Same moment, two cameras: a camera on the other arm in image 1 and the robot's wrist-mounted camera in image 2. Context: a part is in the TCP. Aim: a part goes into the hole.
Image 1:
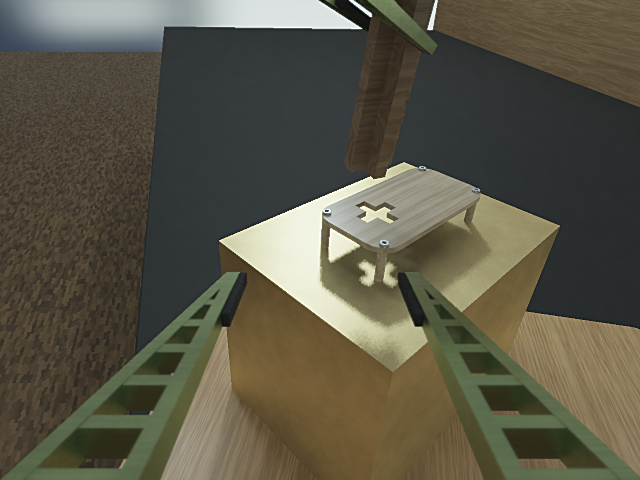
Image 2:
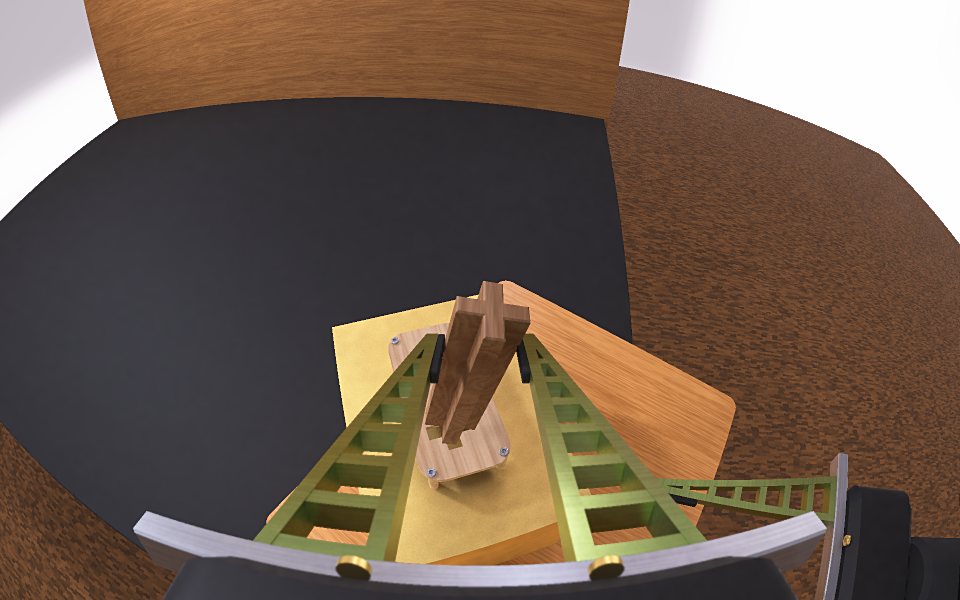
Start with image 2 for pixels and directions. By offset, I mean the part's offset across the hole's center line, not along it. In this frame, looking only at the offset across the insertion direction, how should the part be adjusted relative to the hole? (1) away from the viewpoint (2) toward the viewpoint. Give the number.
1
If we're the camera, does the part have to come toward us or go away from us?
away from us
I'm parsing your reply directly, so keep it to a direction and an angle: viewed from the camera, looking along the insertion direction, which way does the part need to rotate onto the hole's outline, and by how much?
counterclockwise 19°
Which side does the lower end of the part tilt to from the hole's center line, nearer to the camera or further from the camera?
Further
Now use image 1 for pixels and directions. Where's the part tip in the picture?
(367, 165)
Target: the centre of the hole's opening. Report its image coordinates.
(376, 211)
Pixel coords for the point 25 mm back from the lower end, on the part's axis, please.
(377, 120)
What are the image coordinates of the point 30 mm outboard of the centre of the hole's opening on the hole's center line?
(383, 161)
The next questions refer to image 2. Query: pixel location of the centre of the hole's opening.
(449, 428)
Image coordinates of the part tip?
(449, 421)
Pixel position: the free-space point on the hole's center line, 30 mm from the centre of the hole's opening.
(447, 401)
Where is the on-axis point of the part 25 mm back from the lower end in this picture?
(459, 397)
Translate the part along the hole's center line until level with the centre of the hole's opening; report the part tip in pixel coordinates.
(451, 445)
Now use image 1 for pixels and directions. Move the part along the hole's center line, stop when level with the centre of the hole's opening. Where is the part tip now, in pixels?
(361, 216)
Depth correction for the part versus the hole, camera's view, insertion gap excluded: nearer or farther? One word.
farther
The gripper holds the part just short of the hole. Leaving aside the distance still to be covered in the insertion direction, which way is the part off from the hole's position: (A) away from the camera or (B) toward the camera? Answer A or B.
B
